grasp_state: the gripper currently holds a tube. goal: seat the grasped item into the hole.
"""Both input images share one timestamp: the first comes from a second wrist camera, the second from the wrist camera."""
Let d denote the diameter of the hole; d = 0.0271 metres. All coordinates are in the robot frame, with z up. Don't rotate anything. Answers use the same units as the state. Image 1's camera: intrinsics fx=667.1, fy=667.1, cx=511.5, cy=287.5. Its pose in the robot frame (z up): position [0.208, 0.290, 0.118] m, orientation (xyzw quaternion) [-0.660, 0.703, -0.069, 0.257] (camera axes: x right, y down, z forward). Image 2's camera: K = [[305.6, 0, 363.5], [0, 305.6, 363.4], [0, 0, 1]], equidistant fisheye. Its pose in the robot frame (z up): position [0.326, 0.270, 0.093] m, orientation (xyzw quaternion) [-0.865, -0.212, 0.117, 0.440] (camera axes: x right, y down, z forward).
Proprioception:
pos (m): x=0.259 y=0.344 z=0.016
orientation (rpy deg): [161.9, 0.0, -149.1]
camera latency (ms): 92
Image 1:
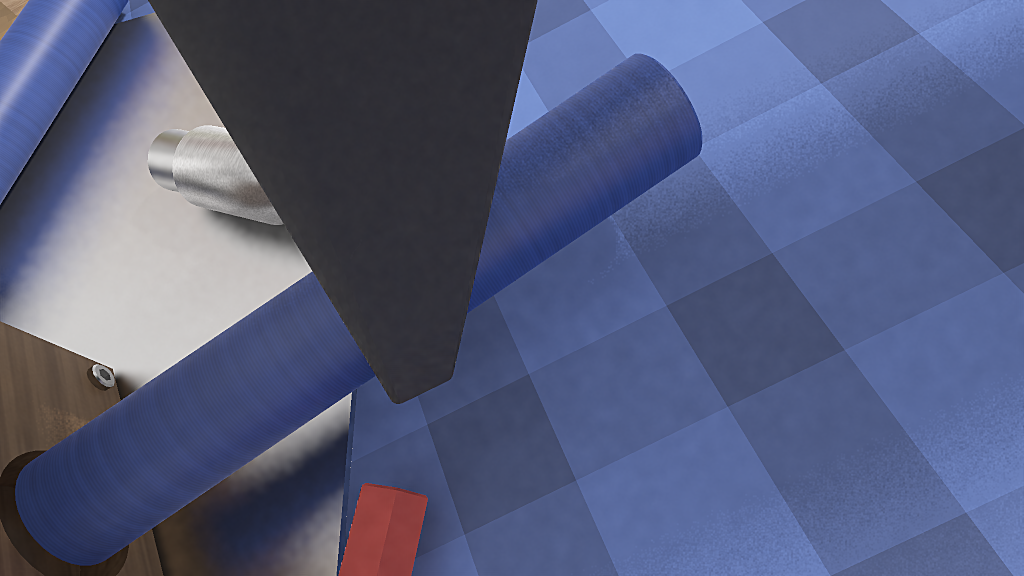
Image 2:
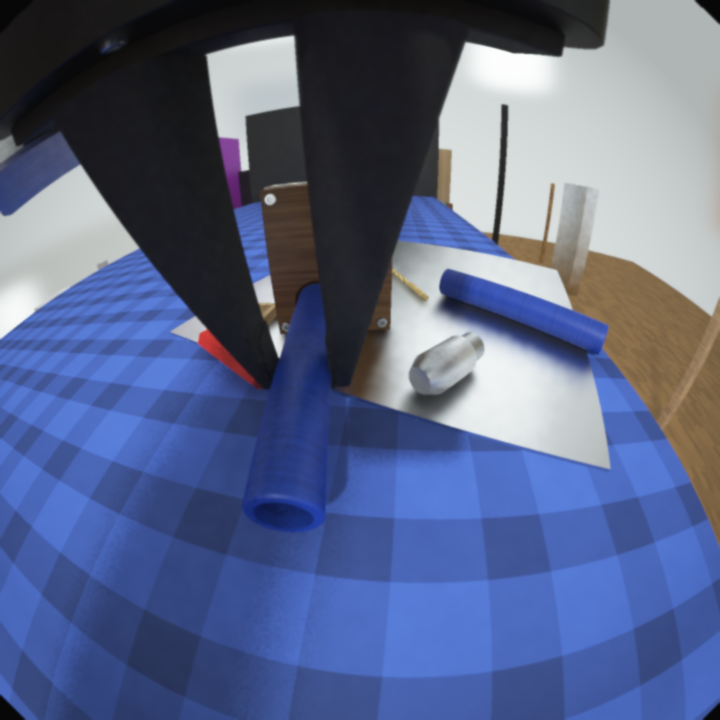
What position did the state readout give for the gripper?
x=0.259 y=0.344 z=0.016
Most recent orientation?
[161.9, 0.0, -149.1]
